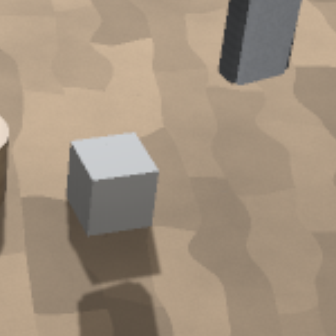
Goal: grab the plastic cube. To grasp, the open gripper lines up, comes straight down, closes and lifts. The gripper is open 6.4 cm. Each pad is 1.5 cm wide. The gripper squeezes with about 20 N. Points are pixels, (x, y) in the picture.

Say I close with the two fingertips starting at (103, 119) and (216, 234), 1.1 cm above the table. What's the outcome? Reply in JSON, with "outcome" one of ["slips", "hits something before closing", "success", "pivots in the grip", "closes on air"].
{"outcome": "success"}
